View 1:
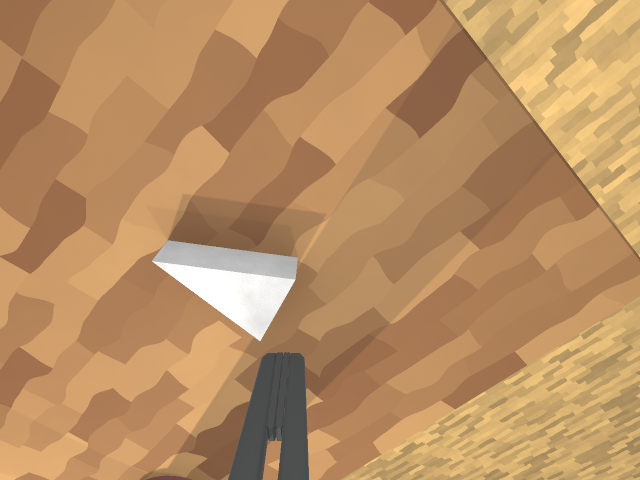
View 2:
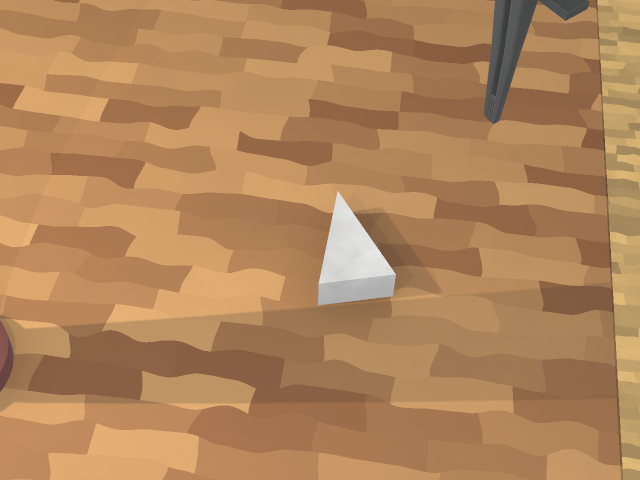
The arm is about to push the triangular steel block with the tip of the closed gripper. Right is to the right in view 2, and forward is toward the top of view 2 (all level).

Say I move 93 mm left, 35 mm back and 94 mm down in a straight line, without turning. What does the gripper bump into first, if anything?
Nothing
